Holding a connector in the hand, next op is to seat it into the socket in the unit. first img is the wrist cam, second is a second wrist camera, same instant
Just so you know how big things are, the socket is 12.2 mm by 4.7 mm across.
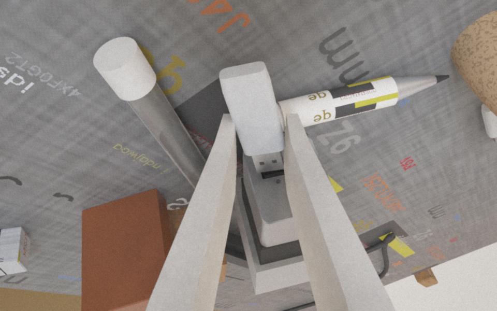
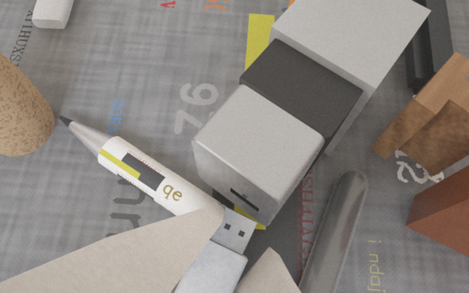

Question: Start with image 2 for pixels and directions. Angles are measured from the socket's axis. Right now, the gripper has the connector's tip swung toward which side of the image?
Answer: Left

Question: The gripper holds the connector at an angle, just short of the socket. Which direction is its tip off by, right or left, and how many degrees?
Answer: Left, 12 degrees

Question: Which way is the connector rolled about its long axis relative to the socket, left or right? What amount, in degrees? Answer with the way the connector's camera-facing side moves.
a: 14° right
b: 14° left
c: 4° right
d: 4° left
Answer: a

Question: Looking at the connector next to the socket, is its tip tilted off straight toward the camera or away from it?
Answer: Its tip is tilted off toward the camera.

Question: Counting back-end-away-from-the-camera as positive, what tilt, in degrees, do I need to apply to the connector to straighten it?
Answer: -11 degrees

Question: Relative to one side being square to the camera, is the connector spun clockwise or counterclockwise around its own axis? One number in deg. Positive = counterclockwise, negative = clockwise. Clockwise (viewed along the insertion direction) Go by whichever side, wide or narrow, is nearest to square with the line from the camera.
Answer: -9
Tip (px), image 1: (270, 167)
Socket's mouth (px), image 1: (274, 171)
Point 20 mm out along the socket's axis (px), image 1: (277, 144)
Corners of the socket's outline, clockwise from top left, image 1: (259, 170), (286, 164), (289, 173), (262, 179)
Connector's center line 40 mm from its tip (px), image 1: (248, 93)
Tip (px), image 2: (241, 214)
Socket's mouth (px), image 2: (244, 199)
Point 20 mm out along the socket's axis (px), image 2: (207, 247)
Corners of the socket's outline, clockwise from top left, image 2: (230, 187), (259, 208), (258, 212), (230, 191)
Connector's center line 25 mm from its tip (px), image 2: (207, 283)
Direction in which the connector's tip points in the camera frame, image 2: [0.44, -0.88, 0.17]
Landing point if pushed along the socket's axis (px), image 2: (249, 203)
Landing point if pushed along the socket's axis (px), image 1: (270, 173)

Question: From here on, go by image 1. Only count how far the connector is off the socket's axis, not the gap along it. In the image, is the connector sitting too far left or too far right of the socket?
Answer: Left

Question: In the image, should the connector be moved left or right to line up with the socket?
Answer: Right
